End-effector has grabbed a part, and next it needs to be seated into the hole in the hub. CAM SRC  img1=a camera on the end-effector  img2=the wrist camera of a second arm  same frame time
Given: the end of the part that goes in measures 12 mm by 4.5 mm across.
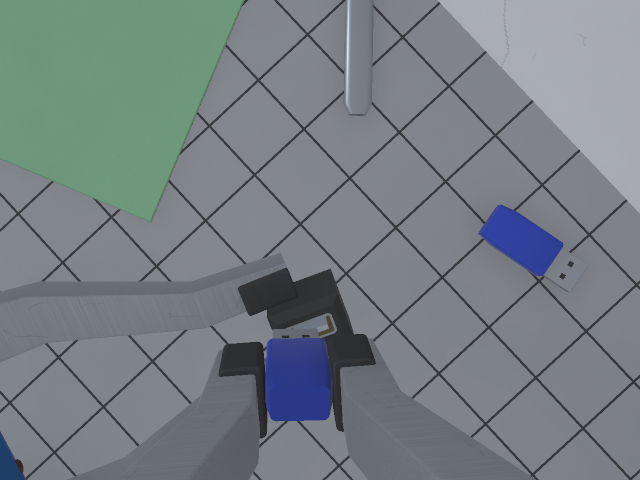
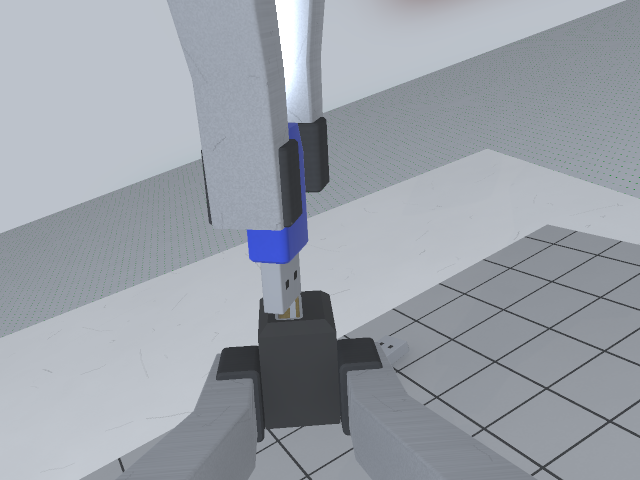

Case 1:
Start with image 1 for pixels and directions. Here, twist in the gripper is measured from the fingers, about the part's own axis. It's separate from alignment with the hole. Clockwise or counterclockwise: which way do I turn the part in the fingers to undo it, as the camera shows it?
counterclockwise

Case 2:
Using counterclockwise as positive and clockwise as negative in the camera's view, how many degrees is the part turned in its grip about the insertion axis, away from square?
-4°

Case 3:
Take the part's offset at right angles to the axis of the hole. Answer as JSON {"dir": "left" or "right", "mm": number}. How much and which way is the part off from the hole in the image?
{"dir": "left", "mm": 4.3}

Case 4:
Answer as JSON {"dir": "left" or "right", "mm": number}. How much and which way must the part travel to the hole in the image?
{"dir": "right", "mm": 4.3}

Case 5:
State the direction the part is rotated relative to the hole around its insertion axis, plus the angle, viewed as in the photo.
clockwise, 21°

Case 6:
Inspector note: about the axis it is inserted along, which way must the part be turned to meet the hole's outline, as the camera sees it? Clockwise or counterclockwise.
counterclockwise
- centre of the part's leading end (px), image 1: (295, 336)
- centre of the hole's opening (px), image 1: (310, 330)
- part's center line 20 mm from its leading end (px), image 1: (297, 367)
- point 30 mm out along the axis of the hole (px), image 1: (317, 378)
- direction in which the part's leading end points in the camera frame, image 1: [-0.06, -0.24, 0.97]
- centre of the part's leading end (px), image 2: (283, 302)
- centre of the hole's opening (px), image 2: (288, 306)
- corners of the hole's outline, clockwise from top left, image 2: (277, 296), (298, 294), (300, 317), (278, 319)
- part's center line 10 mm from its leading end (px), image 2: (280, 260)
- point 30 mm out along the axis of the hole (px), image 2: (279, 178)
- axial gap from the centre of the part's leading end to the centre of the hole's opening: 2.9 mm
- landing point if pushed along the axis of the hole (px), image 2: (284, 314)
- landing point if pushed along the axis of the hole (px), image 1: (294, 332)
